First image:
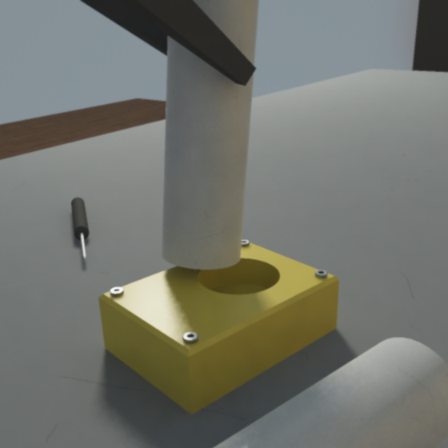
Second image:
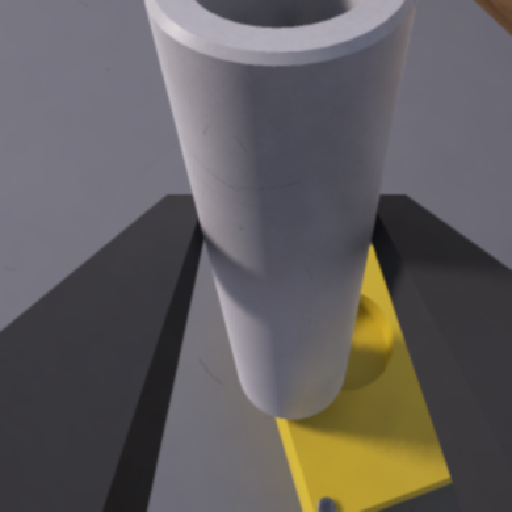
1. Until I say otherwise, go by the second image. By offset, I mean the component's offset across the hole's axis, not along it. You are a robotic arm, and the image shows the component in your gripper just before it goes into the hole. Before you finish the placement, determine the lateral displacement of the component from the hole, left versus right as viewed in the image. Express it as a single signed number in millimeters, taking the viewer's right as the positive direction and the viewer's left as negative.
-13.4 mm
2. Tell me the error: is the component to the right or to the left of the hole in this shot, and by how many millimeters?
To the left, 13.4 millimeters
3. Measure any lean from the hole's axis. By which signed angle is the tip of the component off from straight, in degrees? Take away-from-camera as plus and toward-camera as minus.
-5.5°
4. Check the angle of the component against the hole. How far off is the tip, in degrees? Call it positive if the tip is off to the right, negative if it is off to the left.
+4.4°
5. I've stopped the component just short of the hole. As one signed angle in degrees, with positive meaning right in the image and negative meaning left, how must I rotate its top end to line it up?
4.4°
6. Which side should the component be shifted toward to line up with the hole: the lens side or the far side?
the far side
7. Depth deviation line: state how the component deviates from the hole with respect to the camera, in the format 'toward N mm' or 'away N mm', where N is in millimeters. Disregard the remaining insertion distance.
toward 14.8 mm
